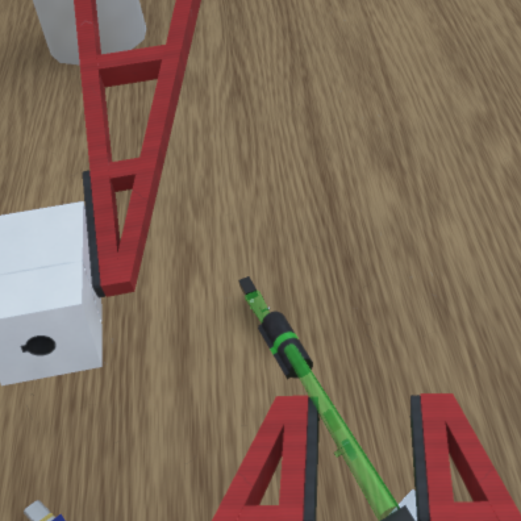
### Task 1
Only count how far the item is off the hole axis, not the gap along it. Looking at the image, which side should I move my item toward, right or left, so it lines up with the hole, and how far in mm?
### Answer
Left, 34 mm

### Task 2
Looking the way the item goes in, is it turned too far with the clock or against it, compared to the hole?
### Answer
Against it

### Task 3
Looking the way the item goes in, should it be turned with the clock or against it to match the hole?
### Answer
With it

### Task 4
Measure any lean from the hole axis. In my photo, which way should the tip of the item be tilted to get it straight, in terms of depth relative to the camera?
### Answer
Toward the camera

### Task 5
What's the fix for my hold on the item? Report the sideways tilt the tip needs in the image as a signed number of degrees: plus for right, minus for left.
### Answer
15°

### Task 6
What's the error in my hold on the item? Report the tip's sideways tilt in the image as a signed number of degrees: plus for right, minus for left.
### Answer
-15°

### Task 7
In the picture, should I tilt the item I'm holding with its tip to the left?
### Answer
No
